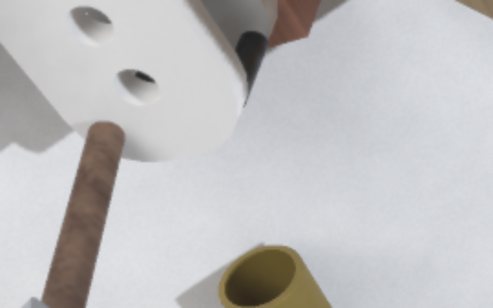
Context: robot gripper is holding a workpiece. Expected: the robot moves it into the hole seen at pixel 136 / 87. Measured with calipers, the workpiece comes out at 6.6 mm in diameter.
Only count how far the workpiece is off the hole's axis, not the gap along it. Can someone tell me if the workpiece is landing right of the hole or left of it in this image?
It's landing left of it.
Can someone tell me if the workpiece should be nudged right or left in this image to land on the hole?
It should be nudged right.
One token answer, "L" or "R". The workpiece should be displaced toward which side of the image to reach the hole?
R
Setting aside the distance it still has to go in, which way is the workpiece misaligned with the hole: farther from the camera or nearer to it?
Farther
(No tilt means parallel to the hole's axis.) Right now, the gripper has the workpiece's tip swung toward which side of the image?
Left
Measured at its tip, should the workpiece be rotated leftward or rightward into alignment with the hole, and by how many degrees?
Rightward, 8°
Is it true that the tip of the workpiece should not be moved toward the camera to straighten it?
No
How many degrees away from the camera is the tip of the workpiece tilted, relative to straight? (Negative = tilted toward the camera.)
9°
